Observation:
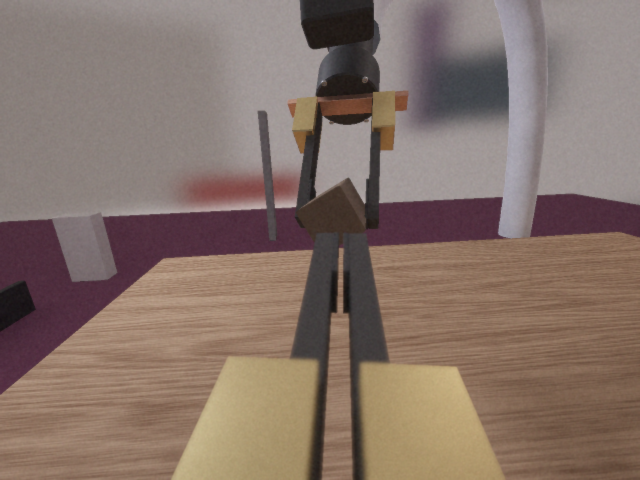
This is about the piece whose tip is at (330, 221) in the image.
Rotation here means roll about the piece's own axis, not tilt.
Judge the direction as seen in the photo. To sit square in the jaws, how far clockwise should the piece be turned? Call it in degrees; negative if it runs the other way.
30

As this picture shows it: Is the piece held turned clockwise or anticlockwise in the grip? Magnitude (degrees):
Anticlockwise, 30°

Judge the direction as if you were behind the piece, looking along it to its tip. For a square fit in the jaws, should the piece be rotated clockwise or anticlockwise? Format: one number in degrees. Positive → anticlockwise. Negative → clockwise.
30

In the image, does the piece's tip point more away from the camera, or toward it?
Toward
